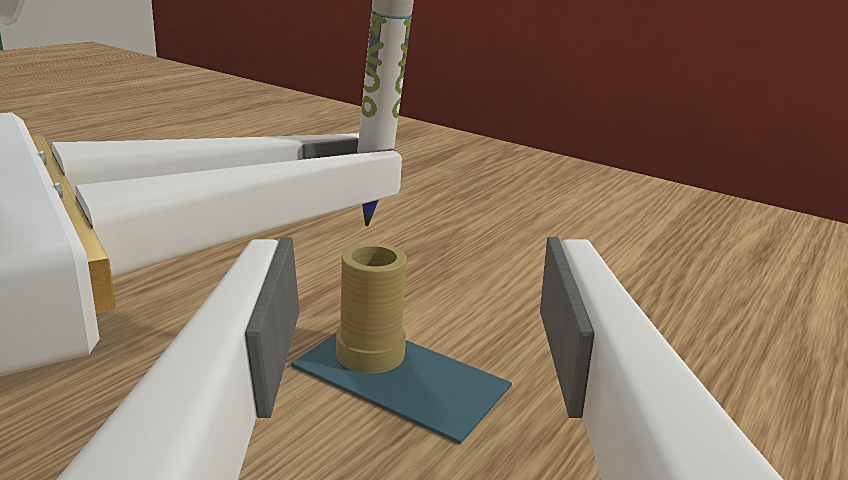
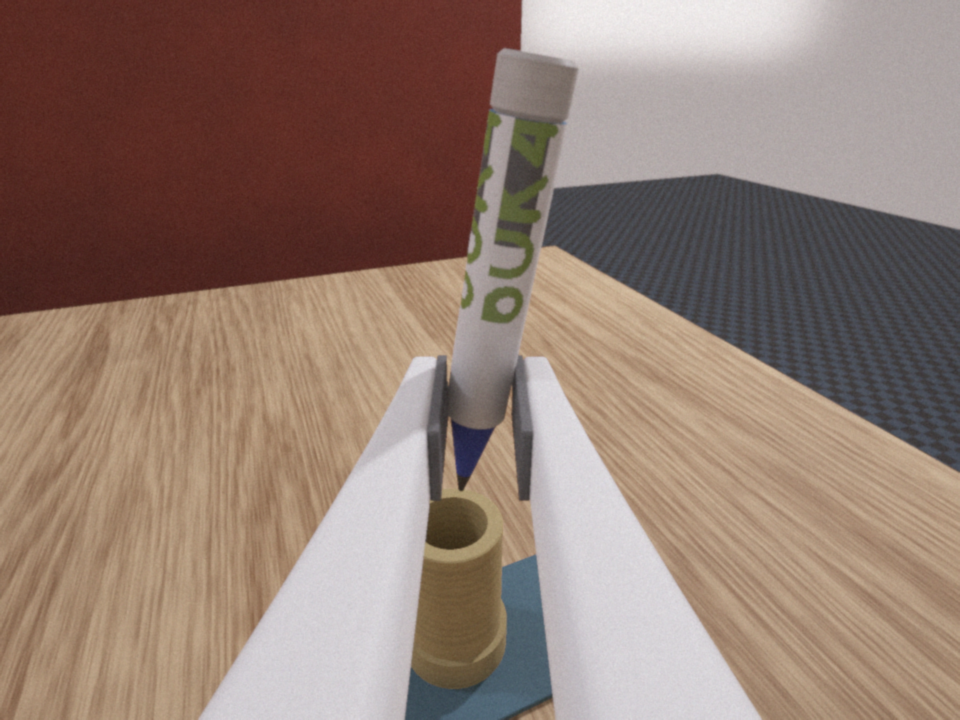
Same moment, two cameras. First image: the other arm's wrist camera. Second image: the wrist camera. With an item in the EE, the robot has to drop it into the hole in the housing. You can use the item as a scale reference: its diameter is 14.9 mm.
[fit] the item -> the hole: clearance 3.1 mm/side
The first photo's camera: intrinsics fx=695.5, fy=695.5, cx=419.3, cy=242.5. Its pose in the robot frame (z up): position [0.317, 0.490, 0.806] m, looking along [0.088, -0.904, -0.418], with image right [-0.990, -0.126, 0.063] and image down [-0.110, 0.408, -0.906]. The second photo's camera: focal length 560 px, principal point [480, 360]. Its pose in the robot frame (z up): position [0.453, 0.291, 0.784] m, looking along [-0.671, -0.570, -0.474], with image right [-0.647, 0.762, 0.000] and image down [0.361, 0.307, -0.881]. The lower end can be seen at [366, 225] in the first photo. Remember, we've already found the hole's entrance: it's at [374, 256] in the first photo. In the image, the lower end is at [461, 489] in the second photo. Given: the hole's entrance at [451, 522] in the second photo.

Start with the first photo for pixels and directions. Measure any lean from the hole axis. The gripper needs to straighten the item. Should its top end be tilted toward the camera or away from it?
away

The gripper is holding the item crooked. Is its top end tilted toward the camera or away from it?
toward

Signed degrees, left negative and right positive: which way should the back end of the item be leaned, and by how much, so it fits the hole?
-4.1°

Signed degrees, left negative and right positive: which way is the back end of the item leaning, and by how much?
+4.1°

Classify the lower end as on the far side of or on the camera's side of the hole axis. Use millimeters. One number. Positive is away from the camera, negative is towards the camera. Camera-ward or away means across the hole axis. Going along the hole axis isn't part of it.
-6

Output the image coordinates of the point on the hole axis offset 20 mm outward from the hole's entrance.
[375, 216]

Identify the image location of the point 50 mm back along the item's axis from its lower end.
[379, 120]

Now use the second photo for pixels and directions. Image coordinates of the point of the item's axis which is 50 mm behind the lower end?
[491, 321]

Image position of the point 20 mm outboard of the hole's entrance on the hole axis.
[450, 467]

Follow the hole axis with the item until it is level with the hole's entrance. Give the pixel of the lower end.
[462, 538]

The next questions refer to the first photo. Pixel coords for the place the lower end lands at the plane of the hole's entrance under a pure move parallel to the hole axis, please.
[365, 261]

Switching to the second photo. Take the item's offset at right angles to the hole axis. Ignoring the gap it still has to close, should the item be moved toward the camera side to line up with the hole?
No

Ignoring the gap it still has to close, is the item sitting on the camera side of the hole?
Yes
